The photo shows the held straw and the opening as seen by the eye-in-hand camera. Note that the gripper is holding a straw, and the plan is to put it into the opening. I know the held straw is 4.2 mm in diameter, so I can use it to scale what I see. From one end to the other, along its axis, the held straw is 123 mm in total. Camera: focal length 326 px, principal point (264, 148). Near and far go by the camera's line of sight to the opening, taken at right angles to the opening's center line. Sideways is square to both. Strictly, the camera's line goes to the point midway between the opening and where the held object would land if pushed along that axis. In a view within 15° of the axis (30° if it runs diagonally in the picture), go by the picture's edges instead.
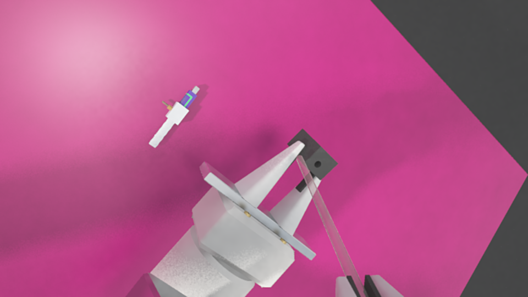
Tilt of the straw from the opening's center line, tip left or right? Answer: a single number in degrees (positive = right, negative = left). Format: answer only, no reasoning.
+6

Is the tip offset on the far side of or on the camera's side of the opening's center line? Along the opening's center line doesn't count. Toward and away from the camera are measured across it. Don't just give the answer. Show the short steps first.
Tip at (299, 158), opening at (317, 164)
Gap along the axis ≈ 3.5 mm
Pushed straight in, it lands at (297, 156)
Its miss has a component of 19.1 px towards the camera
Scale that way ≈ 1.35 px/mm
Offset = 19.1 / 1.35 = 14.1 mm
=> Camera's side

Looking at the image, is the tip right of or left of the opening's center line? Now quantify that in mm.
Left, 6.4 mm

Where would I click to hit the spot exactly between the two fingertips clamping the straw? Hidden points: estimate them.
(357, 283)

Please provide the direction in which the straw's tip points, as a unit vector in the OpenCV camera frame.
[-0.09, -0.39, 0.92]

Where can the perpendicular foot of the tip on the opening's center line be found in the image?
(319, 166)
